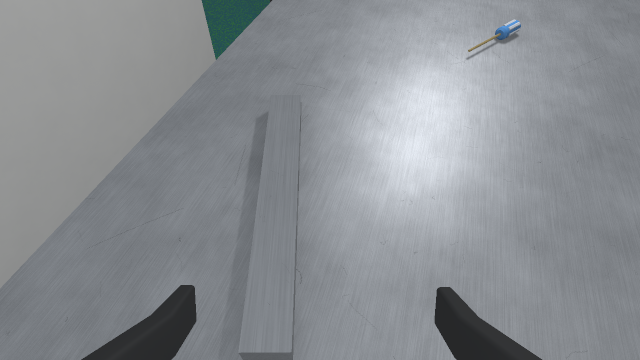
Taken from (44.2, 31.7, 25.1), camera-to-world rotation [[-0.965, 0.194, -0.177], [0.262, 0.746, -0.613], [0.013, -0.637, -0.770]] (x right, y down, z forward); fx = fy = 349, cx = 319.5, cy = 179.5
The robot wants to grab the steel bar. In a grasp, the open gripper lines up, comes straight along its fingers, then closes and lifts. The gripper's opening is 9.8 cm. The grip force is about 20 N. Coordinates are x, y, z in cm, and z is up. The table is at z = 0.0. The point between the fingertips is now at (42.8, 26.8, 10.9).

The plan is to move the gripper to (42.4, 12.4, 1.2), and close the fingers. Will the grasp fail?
No.

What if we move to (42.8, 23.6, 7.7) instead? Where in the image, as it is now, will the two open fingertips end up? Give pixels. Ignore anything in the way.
(208, 268) and (391, 269)
